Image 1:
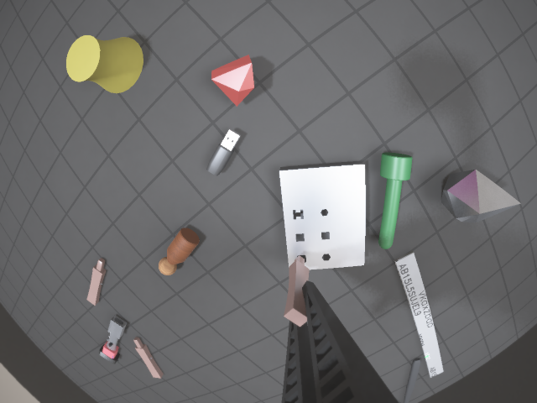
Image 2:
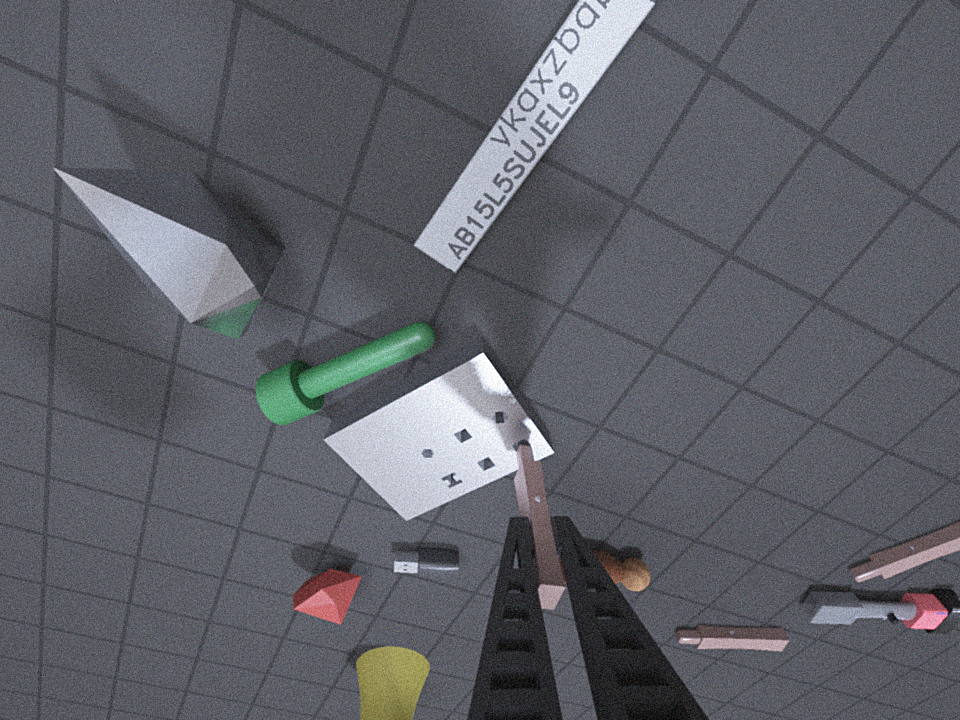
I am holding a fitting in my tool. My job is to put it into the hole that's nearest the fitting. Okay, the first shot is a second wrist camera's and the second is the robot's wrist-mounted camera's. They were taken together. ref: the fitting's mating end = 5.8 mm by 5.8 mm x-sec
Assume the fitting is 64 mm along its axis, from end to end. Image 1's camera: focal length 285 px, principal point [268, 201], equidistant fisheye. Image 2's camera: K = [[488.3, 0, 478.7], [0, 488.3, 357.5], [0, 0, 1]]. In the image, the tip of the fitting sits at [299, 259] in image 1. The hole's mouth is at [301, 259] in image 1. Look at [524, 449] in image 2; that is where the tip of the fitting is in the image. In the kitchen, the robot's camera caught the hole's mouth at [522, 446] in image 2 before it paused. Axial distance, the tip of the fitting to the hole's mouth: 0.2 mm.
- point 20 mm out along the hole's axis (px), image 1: [301, 273]
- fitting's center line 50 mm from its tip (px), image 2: [540, 556]
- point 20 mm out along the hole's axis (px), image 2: [527, 482]
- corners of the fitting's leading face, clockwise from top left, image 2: [520, 444], [531, 446], [527, 454], [517, 452]
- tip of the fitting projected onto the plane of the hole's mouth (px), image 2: [523, 449]
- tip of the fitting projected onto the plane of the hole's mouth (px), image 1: [299, 259]

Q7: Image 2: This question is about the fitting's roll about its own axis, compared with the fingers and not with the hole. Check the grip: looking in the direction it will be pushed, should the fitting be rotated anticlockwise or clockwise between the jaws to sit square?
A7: It should be rotated anticlockwise between the jaws.

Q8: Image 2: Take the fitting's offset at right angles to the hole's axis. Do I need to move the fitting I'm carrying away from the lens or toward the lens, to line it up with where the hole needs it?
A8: I need to move it toward the lens.

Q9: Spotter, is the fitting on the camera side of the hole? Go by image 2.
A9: No
